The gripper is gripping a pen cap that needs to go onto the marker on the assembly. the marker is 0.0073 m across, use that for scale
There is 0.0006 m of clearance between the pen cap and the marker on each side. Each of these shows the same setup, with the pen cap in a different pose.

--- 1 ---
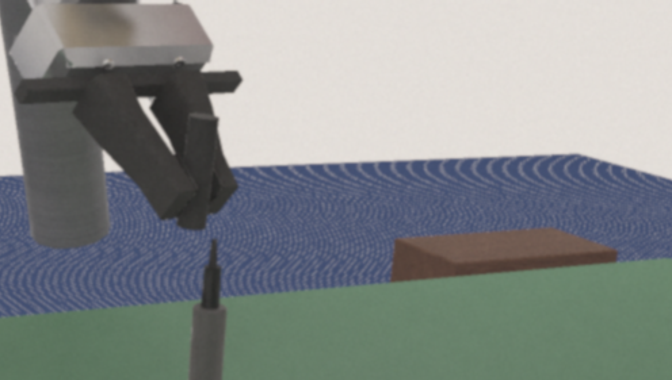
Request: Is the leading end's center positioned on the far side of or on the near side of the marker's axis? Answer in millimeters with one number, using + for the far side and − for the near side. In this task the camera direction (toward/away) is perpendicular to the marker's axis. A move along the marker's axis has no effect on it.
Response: -3
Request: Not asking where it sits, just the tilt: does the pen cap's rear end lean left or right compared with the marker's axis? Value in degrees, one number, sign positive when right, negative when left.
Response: +3
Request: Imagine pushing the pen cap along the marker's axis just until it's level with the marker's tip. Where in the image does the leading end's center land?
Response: (190, 239)
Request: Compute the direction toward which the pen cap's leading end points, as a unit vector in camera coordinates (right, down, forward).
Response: [-0.12, 0.95, 0.30]

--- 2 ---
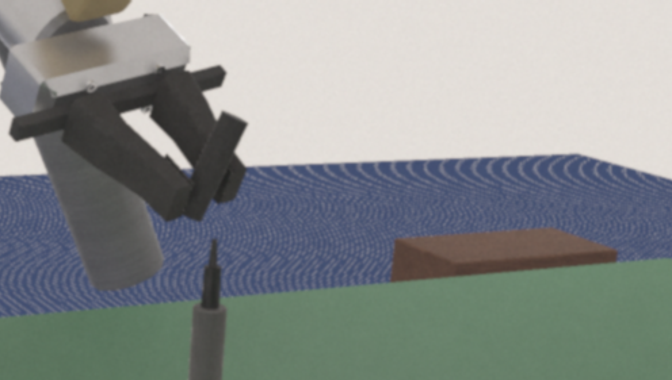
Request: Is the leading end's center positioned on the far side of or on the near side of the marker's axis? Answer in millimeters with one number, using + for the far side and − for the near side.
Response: +12
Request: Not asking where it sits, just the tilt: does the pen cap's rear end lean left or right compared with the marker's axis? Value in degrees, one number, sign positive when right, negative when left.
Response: +22
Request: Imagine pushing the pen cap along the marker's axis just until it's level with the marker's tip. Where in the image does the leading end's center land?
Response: (187, 229)
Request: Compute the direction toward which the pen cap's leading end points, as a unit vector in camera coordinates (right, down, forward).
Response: [-0.43, 0.88, 0.22]

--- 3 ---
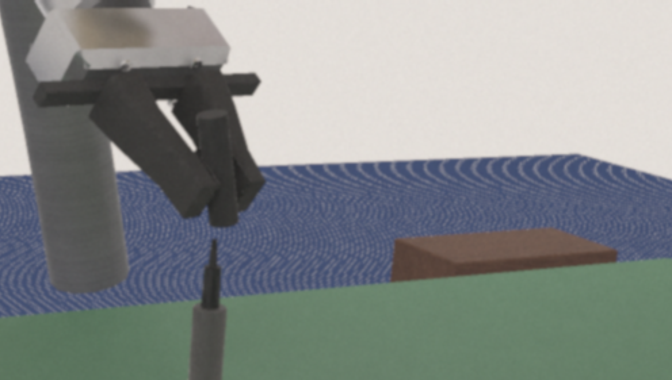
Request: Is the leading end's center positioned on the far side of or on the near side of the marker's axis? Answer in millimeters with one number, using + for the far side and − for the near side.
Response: -8
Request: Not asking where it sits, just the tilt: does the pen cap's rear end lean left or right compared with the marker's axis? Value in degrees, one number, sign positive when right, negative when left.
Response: -10
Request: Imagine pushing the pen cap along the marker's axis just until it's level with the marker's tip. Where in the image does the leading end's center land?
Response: (222, 244)
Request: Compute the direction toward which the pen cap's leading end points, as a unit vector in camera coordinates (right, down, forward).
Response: [0.10, 0.90, 0.41]

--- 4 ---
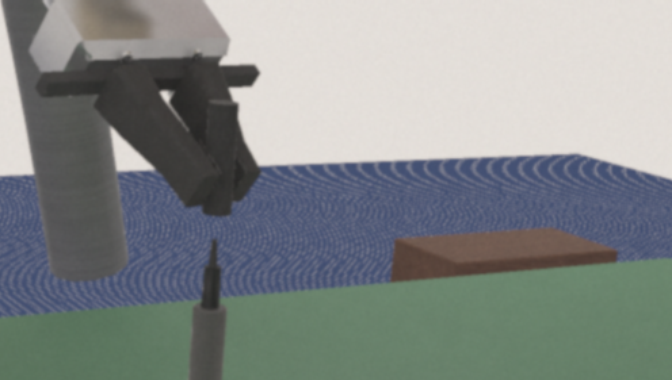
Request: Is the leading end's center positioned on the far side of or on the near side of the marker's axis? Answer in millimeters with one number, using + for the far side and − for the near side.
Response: 0
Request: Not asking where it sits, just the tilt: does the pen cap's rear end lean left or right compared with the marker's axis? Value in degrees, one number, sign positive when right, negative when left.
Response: 0
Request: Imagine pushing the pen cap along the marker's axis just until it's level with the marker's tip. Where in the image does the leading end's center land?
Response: (214, 239)
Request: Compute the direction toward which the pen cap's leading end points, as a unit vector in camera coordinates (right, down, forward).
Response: [-0.07, 0.95, 0.29]

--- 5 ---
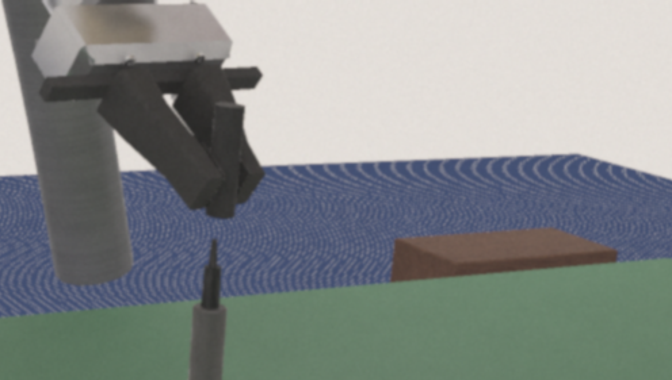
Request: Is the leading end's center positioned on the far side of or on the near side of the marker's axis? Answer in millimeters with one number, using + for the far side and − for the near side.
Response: +1
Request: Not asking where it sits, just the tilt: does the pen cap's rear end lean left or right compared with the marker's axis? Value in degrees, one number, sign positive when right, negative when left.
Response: +1
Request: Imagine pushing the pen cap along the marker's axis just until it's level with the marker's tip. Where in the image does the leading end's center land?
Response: (218, 238)
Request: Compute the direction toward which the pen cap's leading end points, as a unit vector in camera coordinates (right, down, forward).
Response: [-0.09, 0.95, 0.29]

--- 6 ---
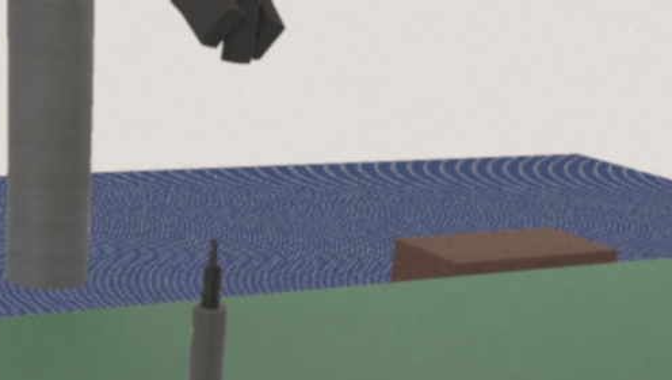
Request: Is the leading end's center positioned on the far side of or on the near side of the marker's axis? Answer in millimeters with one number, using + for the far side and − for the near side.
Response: +1
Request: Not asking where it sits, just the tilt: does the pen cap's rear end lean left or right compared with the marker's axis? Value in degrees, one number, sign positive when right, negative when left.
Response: +4
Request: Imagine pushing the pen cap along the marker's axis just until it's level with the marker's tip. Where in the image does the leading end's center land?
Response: (223, 239)
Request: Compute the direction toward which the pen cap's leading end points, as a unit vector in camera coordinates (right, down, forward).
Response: [-0.14, 0.95, 0.27]
